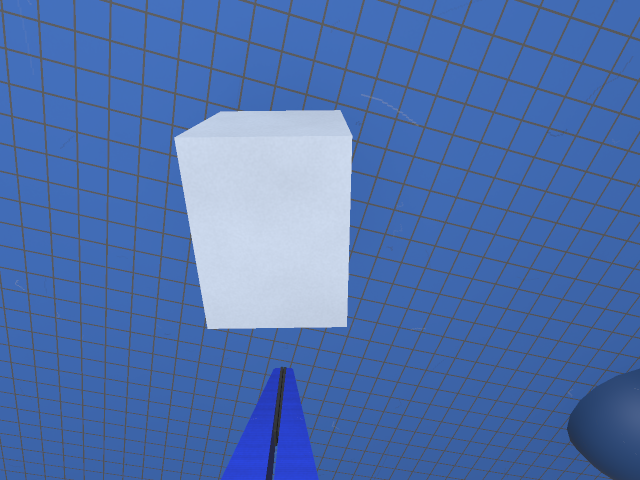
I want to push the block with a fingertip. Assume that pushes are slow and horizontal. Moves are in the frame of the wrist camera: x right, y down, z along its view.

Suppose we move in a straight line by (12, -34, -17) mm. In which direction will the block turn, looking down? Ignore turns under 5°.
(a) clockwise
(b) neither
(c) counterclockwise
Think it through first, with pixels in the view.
The push goes from (283, 373) to (317, 282).
In the view, it goes mostly up.
The center of mass is at (279, 211). Projected to the push's height, it's at (274, 231).
The push's line passes right of the center of mass.
Pushing up, right of the center of mass, turns it counterclockwise.
Answer: c

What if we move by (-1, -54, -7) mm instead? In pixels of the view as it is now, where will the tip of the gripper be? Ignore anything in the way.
(278, 220)

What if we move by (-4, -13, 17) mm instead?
(276, 325)
